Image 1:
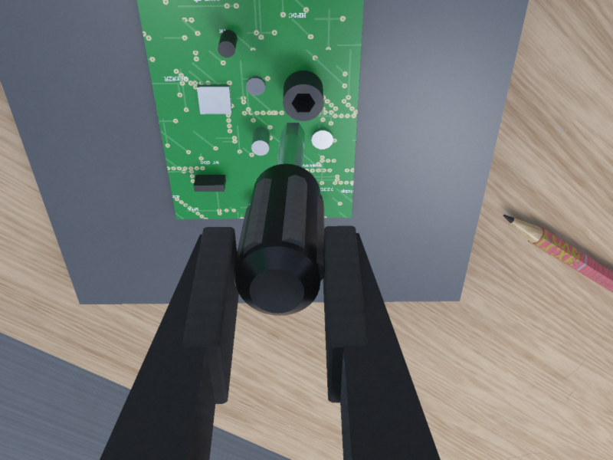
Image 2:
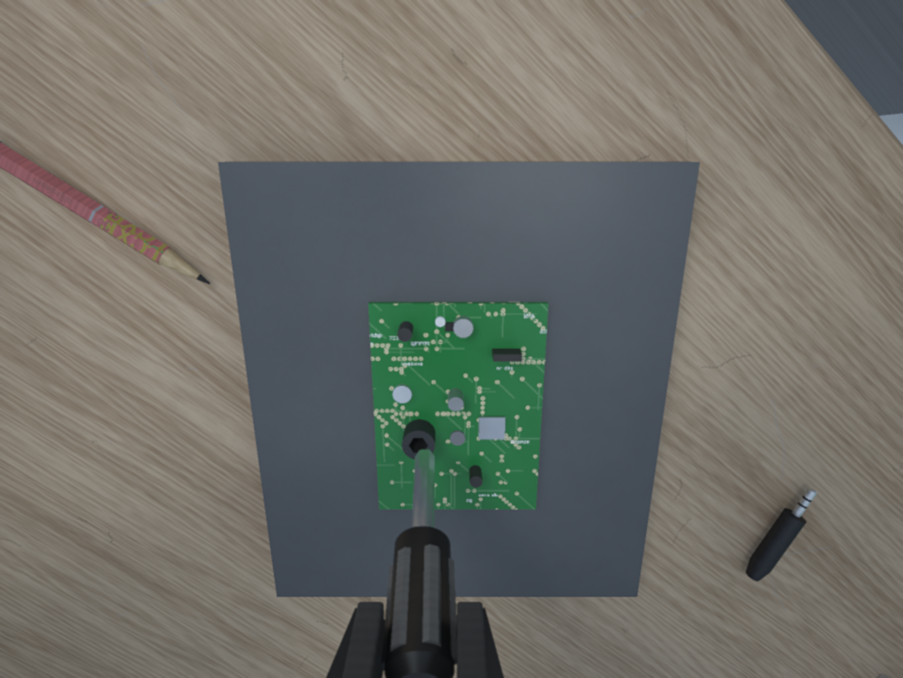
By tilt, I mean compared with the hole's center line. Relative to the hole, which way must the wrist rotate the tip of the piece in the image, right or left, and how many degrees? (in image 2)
Right, 2.6 degrees
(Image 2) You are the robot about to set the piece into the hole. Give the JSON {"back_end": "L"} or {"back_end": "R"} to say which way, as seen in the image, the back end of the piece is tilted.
{"back_end": "R"}
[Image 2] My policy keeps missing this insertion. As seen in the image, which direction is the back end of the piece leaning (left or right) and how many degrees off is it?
Right, 2.6 degrees
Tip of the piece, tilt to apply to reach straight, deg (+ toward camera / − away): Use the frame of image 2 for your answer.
-8.8°
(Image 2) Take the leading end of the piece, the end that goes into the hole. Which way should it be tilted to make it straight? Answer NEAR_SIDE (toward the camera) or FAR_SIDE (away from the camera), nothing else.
FAR_SIDE
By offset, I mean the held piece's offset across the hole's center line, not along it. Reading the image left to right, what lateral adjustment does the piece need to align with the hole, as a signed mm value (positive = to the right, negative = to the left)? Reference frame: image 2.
-2.8 mm
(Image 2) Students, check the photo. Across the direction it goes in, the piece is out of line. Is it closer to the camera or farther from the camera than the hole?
Closer
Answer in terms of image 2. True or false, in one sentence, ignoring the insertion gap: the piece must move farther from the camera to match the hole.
True, it must move farther from the camera.
